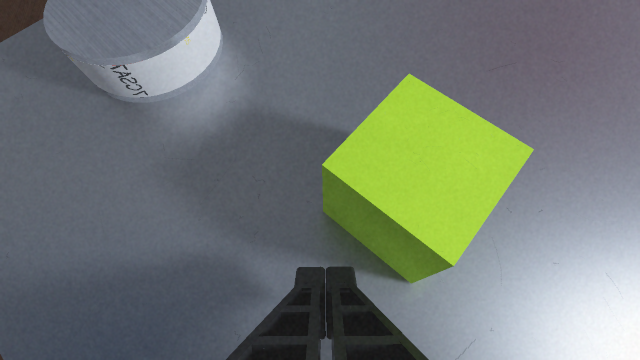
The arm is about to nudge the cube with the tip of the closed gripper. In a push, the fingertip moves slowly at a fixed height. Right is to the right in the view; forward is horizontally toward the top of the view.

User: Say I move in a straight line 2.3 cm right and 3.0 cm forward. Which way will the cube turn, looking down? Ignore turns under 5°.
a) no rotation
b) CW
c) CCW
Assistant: a
